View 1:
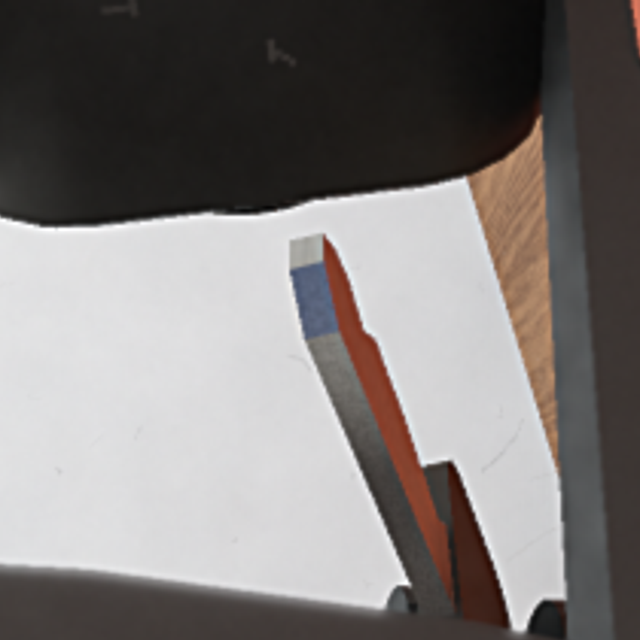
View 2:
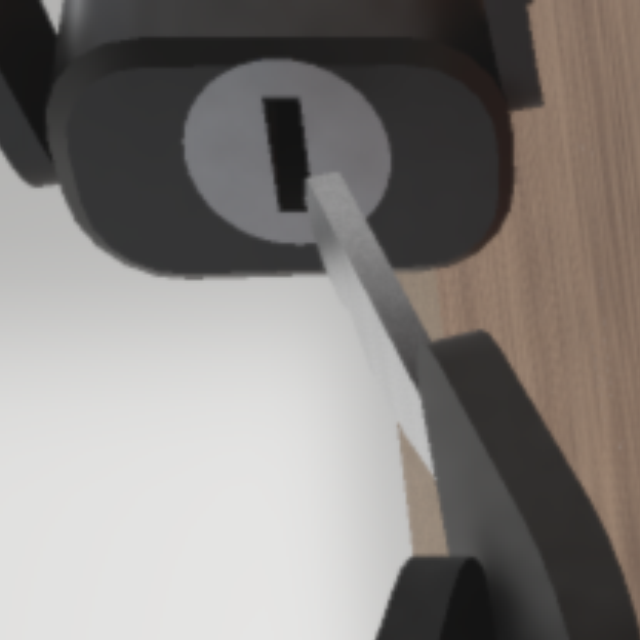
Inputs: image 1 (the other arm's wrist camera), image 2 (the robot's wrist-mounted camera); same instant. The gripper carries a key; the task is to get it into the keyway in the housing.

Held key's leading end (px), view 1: [306, 250]
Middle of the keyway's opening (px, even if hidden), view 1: [252, 128]
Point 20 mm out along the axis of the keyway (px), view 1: [280, 362]
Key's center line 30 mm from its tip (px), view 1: [428, 548]
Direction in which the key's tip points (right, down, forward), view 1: [-0.27, -0.79, -0.55]
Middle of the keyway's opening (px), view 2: [289, 156]
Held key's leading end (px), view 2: [324, 212]
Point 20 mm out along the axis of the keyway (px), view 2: [294, 316]
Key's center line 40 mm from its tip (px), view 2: [507, 566]
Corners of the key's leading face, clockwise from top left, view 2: [305, 198], [336, 192], [343, 226], [312, 232]
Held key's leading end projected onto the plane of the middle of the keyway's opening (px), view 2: [320, 143]
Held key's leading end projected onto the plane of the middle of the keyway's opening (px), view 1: [294, 134]

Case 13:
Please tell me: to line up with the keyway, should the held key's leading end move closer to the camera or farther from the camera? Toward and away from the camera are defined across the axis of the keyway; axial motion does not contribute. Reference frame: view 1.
Farther

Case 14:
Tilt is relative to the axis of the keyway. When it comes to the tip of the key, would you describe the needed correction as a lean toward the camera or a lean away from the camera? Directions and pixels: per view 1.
Toward

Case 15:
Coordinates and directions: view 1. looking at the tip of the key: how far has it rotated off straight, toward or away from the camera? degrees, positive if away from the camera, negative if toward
+3°

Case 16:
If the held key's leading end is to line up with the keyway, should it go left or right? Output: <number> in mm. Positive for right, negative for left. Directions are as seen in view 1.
-2.4

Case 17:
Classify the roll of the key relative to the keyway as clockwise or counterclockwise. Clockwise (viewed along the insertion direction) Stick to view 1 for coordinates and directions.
Counterclockwise

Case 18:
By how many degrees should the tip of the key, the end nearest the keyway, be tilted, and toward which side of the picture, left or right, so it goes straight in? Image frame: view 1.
13° to the right
